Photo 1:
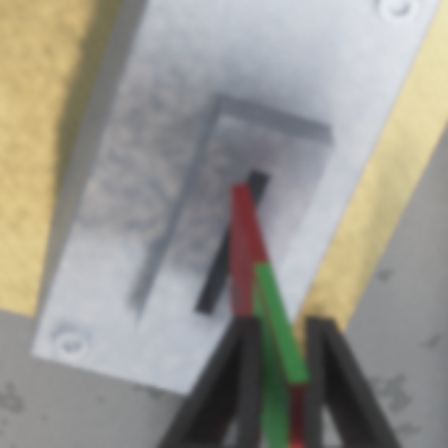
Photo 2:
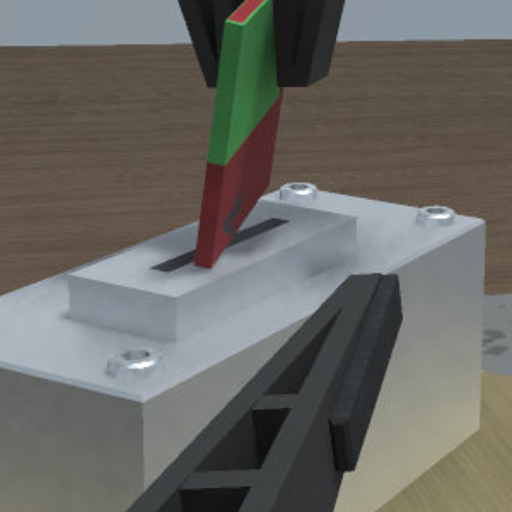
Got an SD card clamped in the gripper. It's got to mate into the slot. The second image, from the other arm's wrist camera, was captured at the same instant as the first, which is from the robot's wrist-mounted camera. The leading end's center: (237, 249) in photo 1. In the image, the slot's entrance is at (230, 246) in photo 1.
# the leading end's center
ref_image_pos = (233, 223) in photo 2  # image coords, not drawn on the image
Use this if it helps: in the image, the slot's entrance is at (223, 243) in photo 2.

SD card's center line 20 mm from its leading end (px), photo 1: (272, 366)
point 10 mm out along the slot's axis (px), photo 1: (231, 292)
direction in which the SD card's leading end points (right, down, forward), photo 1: [-0.24, -0.58, 0.78]
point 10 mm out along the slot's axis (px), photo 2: (222, 167)
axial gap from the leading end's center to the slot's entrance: 2.3 mm
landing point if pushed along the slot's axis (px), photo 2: (233, 241)
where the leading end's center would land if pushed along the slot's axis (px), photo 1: (237, 239)
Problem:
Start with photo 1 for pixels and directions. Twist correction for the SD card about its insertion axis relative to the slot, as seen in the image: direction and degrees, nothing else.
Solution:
clockwise 20°
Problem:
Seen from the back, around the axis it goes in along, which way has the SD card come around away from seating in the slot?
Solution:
Counterclockwise
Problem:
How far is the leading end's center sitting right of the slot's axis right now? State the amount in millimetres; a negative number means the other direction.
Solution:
1.0
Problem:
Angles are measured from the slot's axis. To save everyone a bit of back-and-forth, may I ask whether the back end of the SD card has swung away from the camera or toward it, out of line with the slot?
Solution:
Away
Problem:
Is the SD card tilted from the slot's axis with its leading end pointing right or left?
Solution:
left
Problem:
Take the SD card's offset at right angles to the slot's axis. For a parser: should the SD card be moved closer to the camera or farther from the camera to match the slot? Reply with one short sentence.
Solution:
It should be moved farther from the camera.
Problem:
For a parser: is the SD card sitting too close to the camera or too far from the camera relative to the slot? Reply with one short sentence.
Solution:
It is too close to the camera.
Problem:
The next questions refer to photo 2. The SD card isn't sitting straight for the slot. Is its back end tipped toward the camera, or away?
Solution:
Toward
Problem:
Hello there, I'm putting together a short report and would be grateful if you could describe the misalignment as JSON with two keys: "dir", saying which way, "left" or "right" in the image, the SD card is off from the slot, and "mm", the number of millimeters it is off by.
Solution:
{"dir": "right", "mm": 1.2}
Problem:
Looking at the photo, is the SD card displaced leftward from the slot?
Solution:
No
